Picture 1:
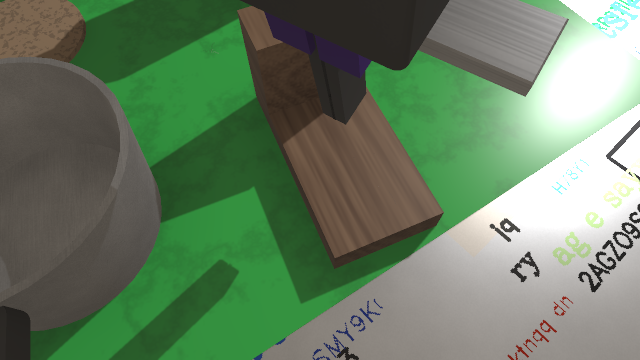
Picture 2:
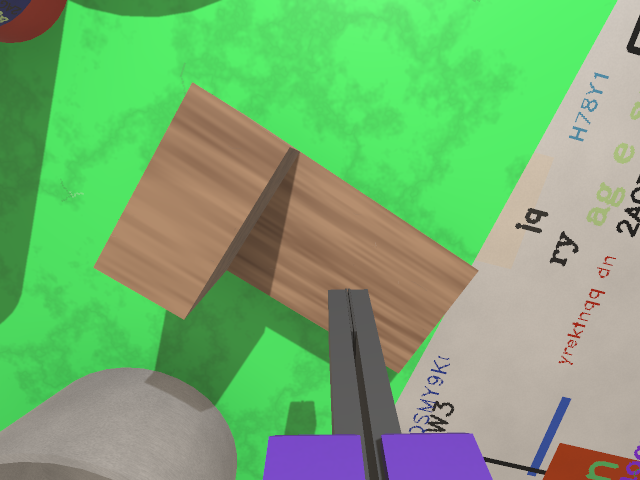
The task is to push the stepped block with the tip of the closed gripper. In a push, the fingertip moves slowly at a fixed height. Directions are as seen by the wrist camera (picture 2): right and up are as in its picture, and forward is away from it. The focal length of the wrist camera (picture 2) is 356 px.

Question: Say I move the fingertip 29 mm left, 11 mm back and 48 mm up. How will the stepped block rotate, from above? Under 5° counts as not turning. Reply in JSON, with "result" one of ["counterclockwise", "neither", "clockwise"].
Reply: {"result": "counterclockwise"}
